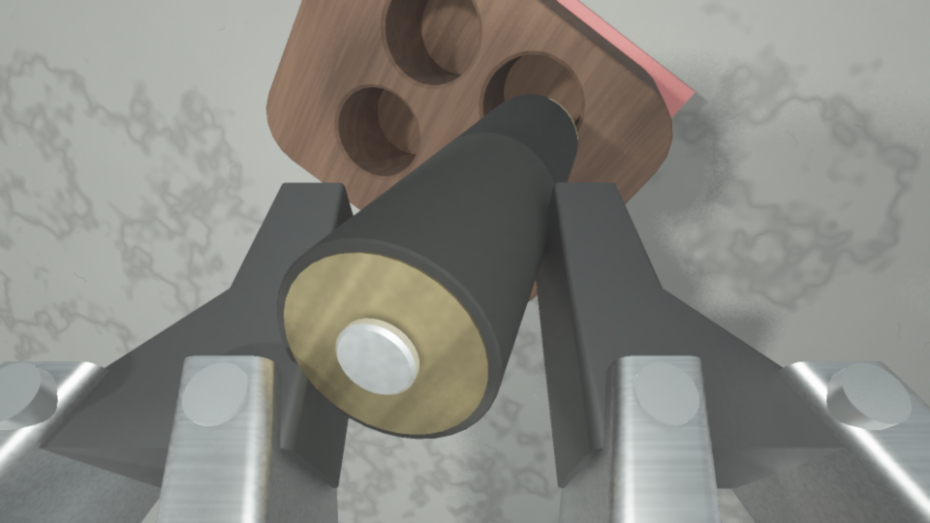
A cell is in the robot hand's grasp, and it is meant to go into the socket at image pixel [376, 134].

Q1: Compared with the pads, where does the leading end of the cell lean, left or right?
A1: right
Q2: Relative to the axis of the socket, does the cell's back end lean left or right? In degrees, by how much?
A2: 0 degrees
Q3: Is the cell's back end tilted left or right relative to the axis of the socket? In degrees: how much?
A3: 0 degrees
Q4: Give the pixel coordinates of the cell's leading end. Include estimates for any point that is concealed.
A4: [529, 143]
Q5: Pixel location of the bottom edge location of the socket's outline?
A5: [380, 177]
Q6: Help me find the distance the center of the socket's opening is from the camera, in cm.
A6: 10.6 cm
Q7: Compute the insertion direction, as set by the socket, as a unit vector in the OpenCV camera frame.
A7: [0.28, -0.45, 0.85]
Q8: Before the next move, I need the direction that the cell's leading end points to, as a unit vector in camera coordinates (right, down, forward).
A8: [0.28, -0.45, 0.85]
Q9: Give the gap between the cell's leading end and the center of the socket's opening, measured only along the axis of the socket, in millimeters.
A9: 2.4 mm
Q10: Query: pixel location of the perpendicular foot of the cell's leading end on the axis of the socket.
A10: [371, 136]
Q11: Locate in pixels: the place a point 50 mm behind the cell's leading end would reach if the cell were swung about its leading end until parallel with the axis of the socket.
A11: [448, 260]
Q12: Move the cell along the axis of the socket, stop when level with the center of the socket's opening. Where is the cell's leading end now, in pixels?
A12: [531, 141]
